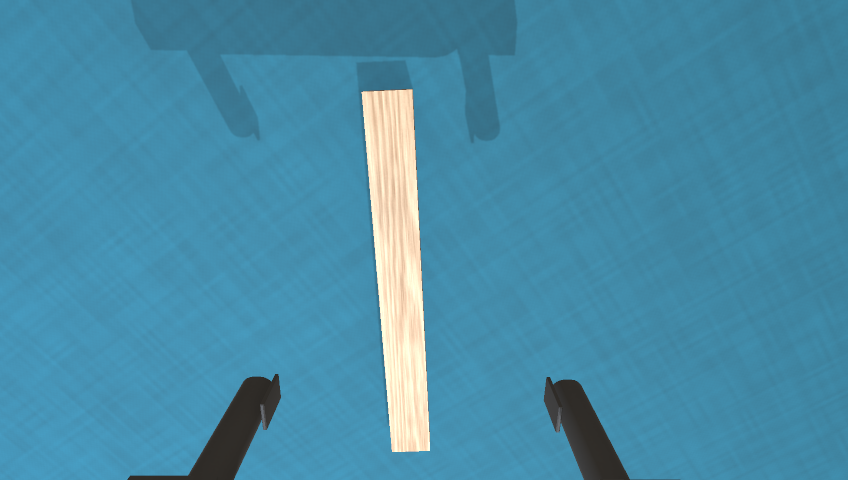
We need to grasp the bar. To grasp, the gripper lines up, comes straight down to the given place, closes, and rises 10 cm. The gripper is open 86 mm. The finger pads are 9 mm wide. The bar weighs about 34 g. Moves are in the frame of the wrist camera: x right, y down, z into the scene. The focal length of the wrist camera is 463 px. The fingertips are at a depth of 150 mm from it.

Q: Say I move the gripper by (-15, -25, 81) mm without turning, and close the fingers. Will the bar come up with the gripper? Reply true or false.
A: true

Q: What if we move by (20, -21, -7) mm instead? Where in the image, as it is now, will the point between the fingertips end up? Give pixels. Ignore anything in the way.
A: (476, 325)

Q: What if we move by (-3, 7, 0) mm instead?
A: (404, 409)

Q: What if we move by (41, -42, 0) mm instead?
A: (540, 258)

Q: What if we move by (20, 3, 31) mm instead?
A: (464, 369)
